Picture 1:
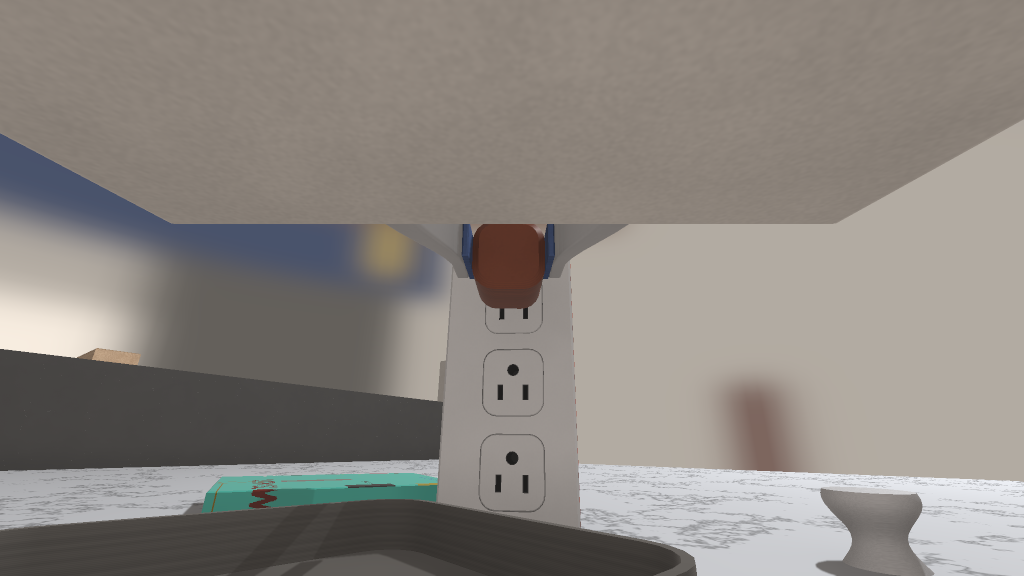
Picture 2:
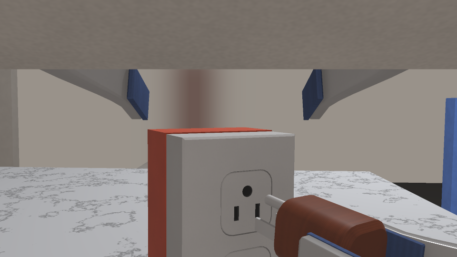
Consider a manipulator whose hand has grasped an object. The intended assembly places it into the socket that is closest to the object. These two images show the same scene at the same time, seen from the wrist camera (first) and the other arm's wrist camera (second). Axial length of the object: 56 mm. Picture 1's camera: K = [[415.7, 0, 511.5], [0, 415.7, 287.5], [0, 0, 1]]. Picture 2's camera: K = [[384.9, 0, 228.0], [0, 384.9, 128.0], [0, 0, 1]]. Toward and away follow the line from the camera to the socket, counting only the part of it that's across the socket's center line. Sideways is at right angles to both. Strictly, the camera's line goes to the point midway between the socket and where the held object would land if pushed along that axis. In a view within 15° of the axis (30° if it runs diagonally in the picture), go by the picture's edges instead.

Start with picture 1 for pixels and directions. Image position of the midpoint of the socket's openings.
(513, 303)
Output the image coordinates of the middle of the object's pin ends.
(509, 291)
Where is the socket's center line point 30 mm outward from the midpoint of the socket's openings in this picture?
(506, 283)
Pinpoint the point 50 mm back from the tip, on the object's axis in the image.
(508, 257)
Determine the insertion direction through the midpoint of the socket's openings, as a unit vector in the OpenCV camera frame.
[0.12, 0.35, 0.93]
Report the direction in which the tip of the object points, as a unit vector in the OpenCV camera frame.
[0.00, 0.27, 0.96]
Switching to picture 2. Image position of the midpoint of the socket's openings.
(247, 202)
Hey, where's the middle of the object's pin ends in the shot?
(266, 210)
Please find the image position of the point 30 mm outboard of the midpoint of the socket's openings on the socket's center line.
(280, 217)
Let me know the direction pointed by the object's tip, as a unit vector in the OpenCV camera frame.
[-0.56, -0.14, 0.81]
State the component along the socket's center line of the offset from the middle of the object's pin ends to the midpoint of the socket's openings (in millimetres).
18.5 mm
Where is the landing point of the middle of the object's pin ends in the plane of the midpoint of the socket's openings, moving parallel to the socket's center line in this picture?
(247, 202)
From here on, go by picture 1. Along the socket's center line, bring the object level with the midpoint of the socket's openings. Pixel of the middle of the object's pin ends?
(513, 303)
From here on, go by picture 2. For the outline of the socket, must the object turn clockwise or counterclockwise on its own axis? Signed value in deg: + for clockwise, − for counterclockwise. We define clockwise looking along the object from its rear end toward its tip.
0.0
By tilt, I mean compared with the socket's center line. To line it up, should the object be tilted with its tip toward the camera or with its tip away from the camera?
Tilt it 8.5° with its tip away from the camera.
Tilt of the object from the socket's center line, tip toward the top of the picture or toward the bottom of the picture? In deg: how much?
up, 1.6 deg
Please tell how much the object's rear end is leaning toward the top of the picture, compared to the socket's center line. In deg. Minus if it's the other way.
-1.6
